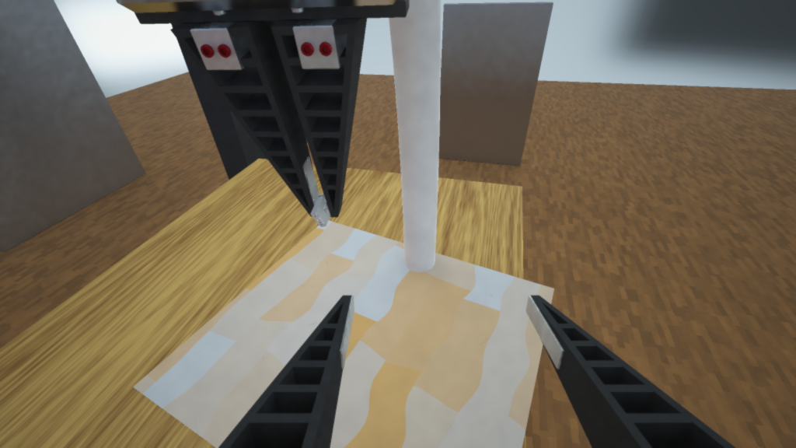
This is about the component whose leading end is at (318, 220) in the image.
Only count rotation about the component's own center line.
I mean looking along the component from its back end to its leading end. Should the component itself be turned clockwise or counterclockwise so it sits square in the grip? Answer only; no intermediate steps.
counterclockwise
